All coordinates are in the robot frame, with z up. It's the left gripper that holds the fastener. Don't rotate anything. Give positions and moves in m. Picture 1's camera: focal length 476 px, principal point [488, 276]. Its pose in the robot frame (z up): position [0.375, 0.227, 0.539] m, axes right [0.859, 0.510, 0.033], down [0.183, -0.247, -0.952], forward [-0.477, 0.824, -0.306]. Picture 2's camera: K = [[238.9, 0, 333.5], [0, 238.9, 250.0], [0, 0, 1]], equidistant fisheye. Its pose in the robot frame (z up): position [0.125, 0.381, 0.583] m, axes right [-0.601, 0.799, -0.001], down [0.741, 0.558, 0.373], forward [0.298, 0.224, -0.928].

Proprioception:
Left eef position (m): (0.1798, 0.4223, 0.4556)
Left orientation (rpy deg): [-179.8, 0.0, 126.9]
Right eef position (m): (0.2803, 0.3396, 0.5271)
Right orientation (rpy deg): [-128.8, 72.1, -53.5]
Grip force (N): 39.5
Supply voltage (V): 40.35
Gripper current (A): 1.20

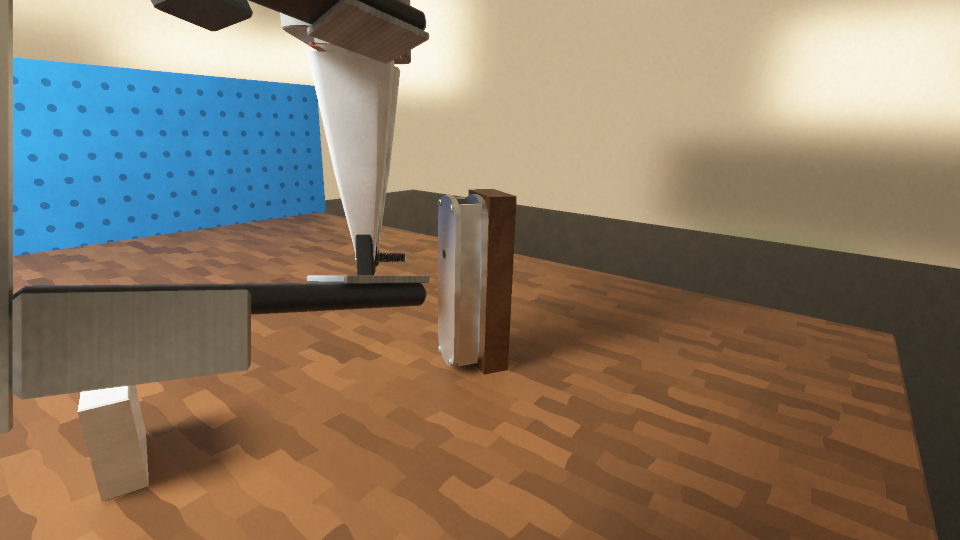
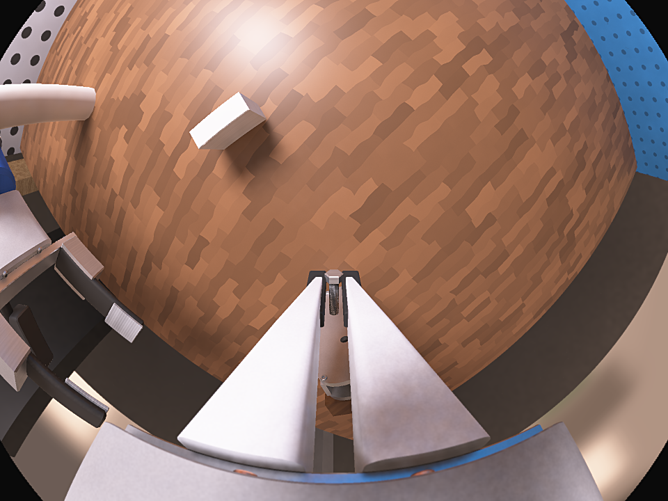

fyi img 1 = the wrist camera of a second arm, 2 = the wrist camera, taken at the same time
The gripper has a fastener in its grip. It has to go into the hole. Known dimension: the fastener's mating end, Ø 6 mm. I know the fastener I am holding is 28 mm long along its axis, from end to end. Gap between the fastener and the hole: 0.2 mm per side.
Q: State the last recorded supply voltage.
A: 40.35 V
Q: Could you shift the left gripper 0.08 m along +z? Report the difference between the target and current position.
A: (0.0000, 0.0000, 0.0800)
